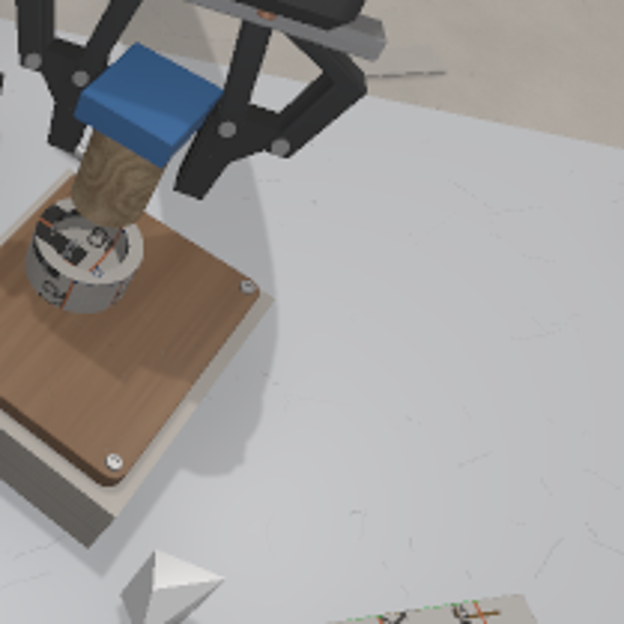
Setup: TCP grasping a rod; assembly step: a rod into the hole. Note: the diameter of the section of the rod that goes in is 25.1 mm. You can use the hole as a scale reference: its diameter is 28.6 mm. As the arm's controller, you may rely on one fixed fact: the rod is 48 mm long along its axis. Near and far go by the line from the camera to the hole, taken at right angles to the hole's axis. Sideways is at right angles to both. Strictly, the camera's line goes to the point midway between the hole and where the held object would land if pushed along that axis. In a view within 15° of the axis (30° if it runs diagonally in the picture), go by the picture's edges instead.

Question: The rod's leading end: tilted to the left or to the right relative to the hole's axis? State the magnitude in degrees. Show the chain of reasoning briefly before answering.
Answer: Leading end at [108, 198]
30 mm back along its center line: [134, 135]
If it were straight, that would be at [135, 135]
The difference has a component of 1.0 px to the left
At about 3.34 px/mm, that's 1.0 / 3.34 = 0.3 mm
Its top leans asin(0.3 / 30) = 1° that way, so its leading end points to the right
Answer: right, 1°

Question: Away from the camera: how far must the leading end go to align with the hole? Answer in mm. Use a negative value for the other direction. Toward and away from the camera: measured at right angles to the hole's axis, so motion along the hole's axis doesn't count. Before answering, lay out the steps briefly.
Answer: Leading end at [108, 198], hole at [89, 239]
Gap along the axis ≈ 24.9 mm
Pushed straight in, it lands at [88, 242]
Its miss has a component of 3.6 px nearer to the camera
Scale that way ≈ 2.14 px/mm
Offset = 3.6 / 2.14 = 1.7 mm
Answer: +1.7

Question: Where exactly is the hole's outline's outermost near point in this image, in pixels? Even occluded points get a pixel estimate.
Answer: [77, 267]

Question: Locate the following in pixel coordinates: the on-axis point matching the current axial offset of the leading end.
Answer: [109, 194]
